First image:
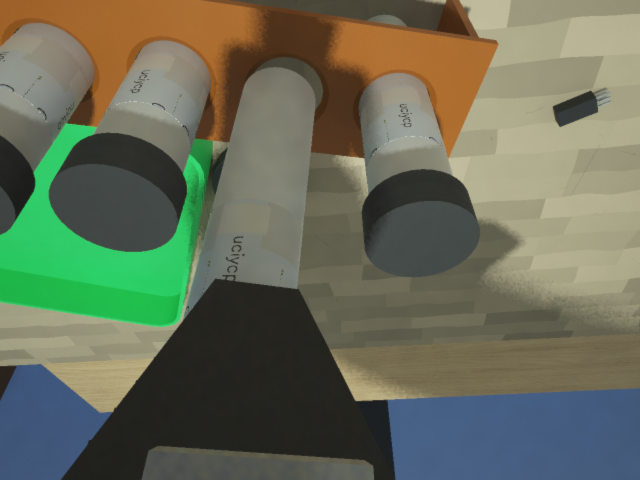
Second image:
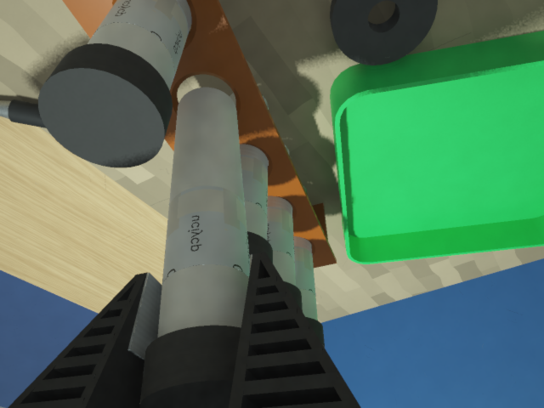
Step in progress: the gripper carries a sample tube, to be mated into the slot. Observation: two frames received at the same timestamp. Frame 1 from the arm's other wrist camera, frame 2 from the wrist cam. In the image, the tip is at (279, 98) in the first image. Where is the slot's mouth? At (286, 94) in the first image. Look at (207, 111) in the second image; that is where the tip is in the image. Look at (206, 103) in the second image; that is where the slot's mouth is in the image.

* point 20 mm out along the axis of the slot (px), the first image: (283, 128)
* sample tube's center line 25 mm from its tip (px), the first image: (270, 149)
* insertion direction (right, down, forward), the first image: [0.00, -0.74, 0.67]
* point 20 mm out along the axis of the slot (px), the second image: (200, 133)
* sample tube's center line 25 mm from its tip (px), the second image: (207, 150)
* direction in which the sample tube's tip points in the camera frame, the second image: [-0.11, -0.74, 0.66]
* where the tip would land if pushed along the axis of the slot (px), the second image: (208, 107)
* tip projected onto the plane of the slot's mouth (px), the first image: (280, 93)
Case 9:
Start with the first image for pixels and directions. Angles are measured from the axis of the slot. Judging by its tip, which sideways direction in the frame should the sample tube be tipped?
Left
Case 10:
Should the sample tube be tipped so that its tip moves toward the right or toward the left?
Its tip should move toward the left.
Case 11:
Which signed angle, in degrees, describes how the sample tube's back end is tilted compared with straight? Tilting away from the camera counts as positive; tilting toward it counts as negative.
+6°
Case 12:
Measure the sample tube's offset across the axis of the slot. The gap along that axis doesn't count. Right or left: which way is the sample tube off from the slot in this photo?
It's off to the left.
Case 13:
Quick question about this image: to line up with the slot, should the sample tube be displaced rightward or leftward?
It should be displaced rightward.
